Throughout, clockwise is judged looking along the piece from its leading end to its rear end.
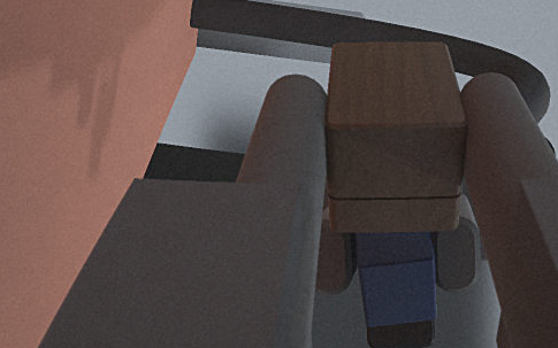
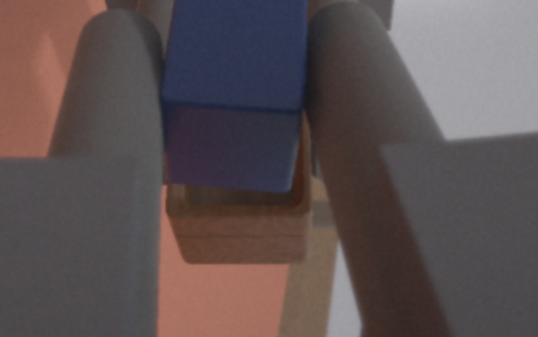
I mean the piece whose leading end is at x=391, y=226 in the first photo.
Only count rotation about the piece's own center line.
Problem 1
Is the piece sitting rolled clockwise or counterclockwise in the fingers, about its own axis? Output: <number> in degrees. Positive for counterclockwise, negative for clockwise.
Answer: 8
